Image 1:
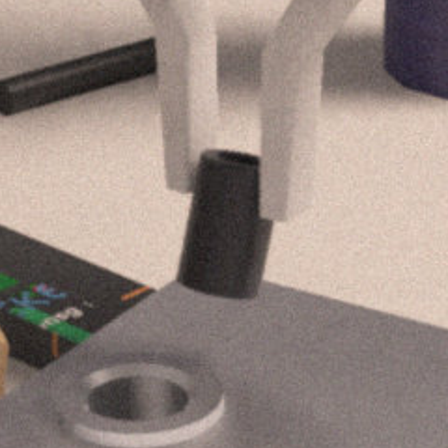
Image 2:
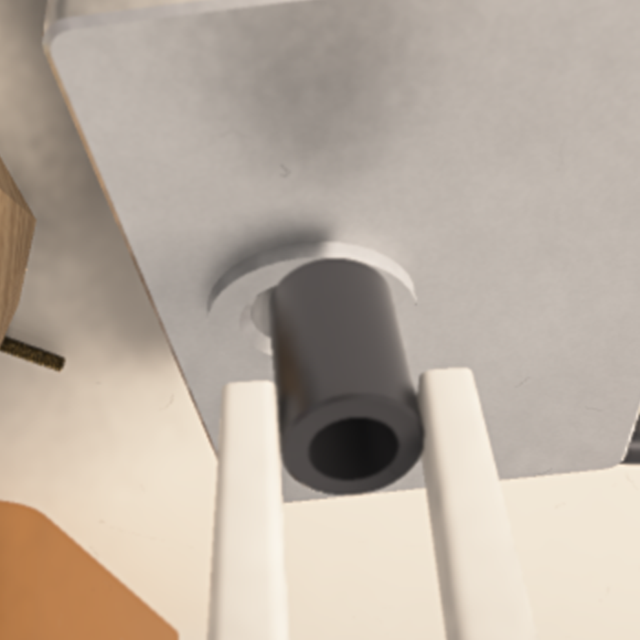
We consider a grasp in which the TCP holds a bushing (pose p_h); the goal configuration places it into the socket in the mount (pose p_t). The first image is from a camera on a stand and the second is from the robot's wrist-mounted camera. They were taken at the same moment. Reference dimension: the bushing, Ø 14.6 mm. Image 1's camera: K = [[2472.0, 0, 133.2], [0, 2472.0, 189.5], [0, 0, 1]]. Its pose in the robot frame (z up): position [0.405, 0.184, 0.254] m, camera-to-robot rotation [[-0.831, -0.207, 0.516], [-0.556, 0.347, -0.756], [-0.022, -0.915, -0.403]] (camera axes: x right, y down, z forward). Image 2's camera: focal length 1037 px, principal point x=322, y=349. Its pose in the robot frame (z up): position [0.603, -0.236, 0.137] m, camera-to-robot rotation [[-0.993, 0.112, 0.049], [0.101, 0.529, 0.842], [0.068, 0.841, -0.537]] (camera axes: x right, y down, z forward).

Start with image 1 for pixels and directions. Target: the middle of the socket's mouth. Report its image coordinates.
x=137, y=391
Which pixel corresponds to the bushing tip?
x=217, y=286
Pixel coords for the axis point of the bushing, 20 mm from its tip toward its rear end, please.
x=240, y=173
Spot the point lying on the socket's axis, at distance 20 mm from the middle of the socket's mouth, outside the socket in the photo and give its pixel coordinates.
x=134, y=284
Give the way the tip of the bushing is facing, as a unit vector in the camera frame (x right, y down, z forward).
[-0.18, 0.96, 0.20]
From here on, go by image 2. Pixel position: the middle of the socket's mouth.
x=312, y=321
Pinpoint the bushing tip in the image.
x=330, y=309
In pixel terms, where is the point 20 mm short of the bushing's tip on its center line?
x=350, y=431
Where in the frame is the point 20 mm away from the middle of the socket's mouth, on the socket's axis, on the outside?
x=322, y=450
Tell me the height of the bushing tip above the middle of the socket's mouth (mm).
12.1 mm
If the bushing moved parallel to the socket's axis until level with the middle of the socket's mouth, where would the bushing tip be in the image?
x=323, y=227
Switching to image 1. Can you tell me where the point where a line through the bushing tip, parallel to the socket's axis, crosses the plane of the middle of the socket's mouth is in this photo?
x=218, y=349
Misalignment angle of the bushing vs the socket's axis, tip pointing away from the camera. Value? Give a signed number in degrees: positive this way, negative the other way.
-12
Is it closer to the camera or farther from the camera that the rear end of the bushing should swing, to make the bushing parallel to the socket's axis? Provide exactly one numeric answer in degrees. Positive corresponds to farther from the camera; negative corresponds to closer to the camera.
-12
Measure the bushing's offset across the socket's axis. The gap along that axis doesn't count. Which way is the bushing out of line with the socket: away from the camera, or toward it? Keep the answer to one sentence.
It is out of line away from the camera.
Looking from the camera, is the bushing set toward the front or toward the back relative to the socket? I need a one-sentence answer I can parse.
It is set toward the back.
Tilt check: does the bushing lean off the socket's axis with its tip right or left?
Left
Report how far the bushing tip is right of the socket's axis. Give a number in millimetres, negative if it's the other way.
13.9
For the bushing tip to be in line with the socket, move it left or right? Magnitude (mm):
Left, 13.9 mm
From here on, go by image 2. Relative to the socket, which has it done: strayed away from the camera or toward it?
toward
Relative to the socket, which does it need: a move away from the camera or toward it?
away
